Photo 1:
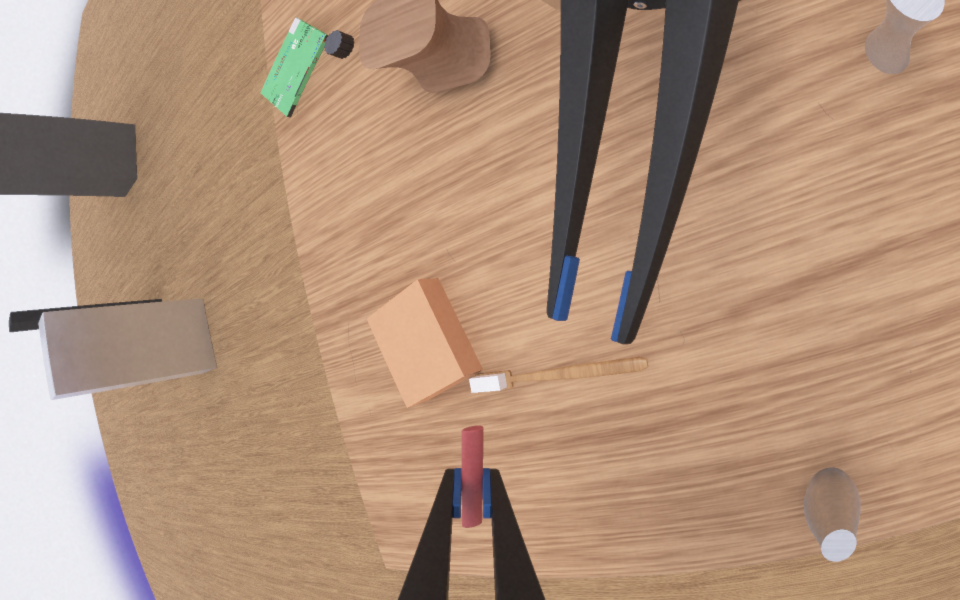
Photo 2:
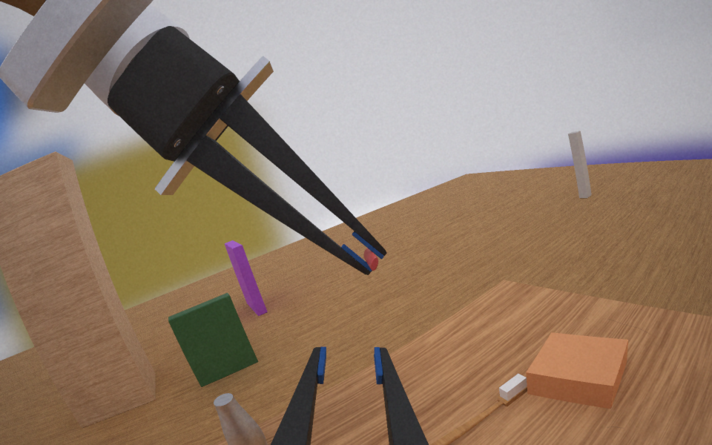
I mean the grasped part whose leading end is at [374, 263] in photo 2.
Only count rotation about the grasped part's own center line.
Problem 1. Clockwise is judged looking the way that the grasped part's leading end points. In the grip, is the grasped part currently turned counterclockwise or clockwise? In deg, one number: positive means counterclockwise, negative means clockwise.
-25

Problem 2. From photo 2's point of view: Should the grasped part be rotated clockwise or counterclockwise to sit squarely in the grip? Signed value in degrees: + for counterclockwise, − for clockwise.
-25

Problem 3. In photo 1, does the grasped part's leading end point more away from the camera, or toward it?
toward

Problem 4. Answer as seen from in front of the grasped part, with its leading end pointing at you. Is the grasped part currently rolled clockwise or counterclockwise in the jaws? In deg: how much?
counterclockwise, 25°

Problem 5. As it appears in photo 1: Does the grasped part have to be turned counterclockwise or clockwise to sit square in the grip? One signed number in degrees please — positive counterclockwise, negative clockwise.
-25
